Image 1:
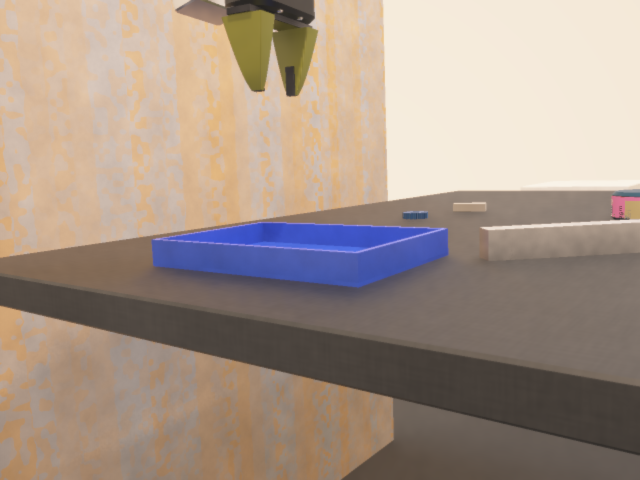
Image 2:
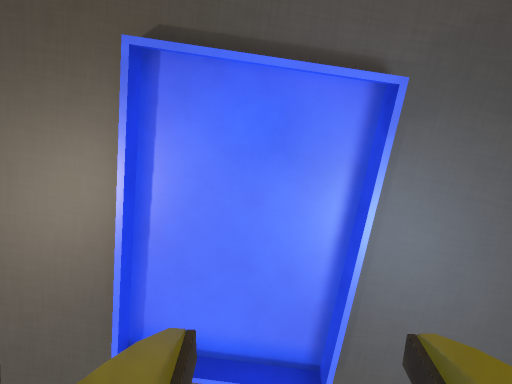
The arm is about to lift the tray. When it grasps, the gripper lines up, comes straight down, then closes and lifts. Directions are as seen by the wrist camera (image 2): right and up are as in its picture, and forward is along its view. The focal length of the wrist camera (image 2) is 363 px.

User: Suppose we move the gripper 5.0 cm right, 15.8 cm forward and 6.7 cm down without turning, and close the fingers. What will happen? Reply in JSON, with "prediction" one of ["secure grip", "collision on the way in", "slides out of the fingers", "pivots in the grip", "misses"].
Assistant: {"prediction": "secure grip"}

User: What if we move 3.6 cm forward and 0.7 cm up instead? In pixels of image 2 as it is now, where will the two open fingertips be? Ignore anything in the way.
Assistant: (213, 280) and (360, 283)

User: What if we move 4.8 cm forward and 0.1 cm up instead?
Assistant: (217, 289) and (351, 291)
